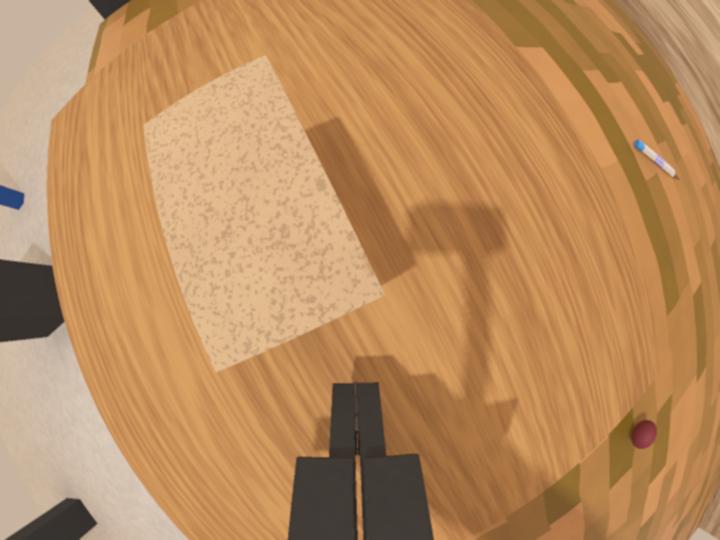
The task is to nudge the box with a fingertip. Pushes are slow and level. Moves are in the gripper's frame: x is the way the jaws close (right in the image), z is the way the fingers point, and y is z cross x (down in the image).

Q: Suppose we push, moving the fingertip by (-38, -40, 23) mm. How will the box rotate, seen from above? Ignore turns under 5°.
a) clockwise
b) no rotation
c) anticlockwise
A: a

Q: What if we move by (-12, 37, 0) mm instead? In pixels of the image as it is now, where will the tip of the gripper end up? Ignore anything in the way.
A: (335, 436)

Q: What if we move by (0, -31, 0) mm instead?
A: (354, 349)

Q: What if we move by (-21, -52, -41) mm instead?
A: (270, 395)

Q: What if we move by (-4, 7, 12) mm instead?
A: (347, 389)

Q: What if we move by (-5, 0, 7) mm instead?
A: (345, 385)

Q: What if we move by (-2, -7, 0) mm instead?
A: (351, 388)
